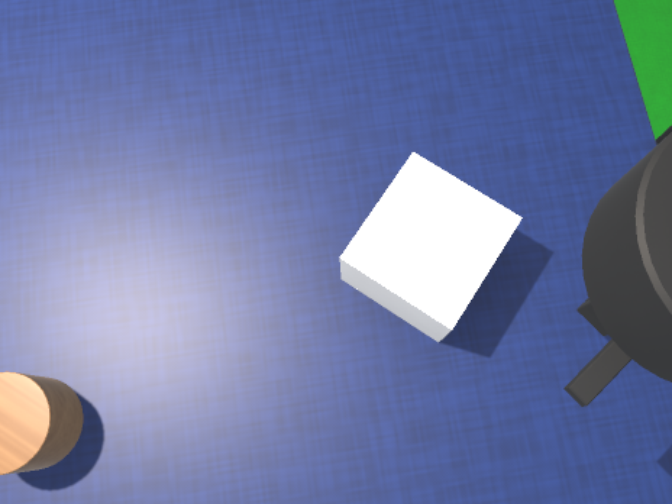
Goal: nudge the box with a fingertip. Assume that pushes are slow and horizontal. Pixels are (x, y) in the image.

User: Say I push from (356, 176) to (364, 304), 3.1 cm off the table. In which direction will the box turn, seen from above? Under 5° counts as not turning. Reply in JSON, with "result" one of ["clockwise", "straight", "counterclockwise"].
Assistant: {"result": "counterclockwise"}
